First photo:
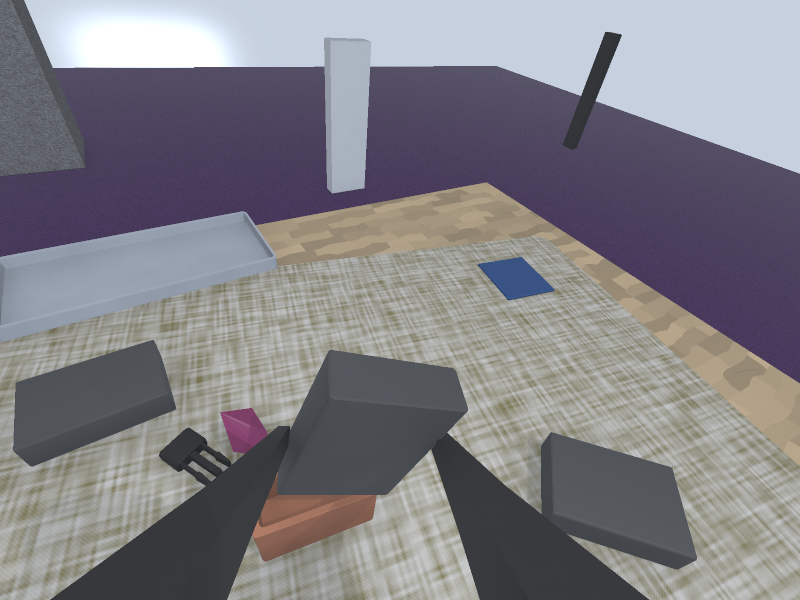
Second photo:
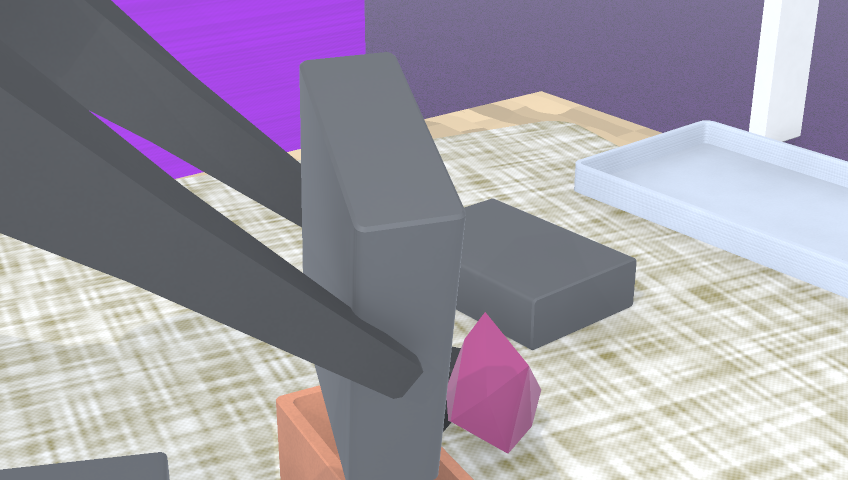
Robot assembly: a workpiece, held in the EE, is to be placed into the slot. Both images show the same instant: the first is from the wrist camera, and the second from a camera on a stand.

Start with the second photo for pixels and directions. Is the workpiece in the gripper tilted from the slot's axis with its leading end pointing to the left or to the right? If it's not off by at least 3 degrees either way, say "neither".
neither
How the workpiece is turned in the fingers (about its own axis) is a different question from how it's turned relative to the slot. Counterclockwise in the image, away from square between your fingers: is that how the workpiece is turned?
Yes
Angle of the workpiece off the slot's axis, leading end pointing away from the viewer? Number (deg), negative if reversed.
18
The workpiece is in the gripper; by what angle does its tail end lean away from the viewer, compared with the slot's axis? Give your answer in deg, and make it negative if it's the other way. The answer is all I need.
-18
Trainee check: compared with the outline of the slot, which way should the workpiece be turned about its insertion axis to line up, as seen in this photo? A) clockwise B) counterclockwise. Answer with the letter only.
B
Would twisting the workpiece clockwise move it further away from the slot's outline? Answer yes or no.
Yes
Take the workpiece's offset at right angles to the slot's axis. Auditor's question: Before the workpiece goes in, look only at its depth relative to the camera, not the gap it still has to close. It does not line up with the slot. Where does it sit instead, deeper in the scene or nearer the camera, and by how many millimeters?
Nearer the camera, 12.4 mm
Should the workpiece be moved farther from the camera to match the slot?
Yes
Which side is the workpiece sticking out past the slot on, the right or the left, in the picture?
left
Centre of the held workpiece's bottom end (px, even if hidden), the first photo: [335, 473]
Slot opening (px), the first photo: [312, 486]
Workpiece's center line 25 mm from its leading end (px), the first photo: [351, 450]
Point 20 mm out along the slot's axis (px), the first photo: [311, 469]
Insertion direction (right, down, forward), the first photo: [-0.11, 0.75, 0.66]
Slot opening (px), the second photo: [372, 440]
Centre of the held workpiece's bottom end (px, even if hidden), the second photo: [367, 396]
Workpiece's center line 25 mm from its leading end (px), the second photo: [369, 325]
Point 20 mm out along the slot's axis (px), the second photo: [371, 374]
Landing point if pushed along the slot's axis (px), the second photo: [368, 468]
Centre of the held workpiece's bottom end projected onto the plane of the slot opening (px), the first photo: [335, 491]
